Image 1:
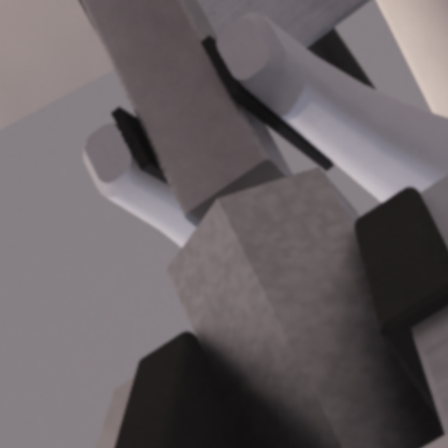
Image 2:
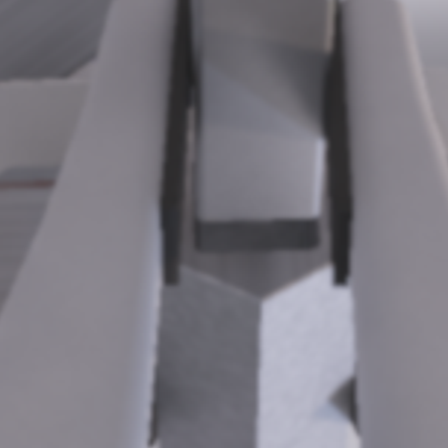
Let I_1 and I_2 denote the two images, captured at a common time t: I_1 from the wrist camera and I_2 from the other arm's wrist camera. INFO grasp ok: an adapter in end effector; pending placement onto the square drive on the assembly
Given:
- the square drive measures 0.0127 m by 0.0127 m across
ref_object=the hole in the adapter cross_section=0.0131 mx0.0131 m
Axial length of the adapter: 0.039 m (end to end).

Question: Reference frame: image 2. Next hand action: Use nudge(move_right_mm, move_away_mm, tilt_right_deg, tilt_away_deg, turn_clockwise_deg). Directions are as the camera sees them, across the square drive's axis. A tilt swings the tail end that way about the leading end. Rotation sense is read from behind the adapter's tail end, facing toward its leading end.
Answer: nudge(0.0, 0.0, 0, 0, 0)
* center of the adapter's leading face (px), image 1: (262, 237)
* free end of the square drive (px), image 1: (246, 207)
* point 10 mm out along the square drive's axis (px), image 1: (278, 269)
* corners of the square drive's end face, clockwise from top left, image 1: (182, 215), (268, 157), (307, 199), (227, 252)
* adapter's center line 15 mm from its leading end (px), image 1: (312, 334)
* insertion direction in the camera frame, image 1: [-0.38, -0.81, 0.44]
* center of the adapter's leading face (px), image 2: (254, 201)
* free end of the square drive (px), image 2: (255, 171)
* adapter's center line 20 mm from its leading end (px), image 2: (251, 316)
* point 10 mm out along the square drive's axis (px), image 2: (253, 232)
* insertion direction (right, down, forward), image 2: [0.01, -0.77, -0.63]
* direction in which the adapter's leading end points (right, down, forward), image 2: [0.01, -0.77, -0.63]
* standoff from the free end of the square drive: 4.9 mm
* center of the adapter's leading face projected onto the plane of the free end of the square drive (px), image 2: (255, 171)
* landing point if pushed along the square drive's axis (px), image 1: (246, 207)
